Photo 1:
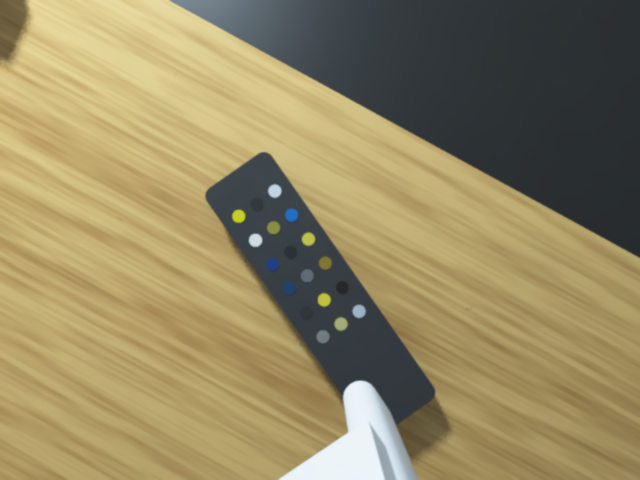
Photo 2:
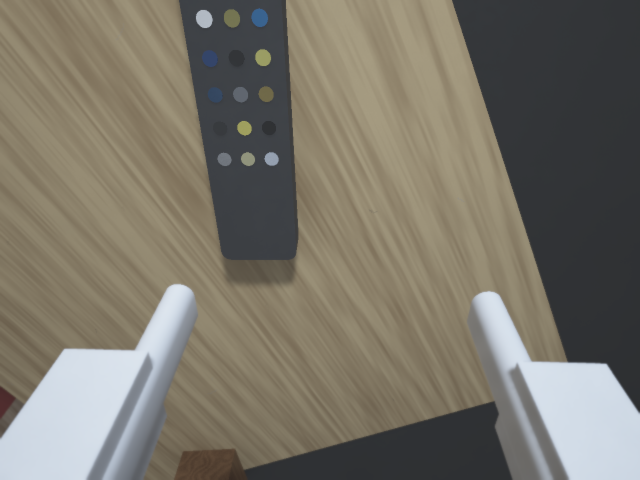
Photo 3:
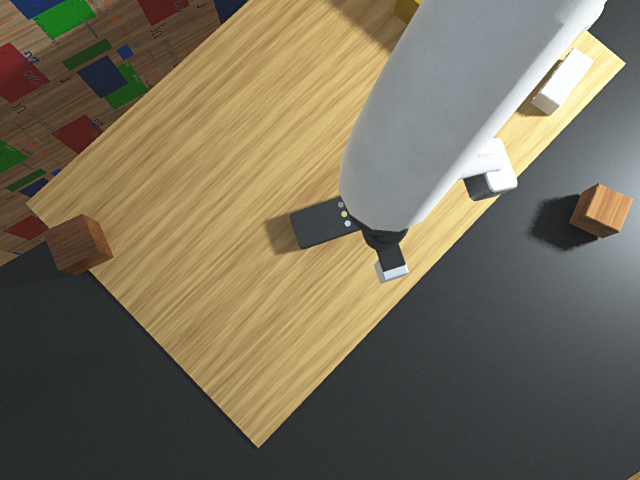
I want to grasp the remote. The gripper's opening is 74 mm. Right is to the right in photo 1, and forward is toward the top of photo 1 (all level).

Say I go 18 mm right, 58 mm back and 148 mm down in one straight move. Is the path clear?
No.
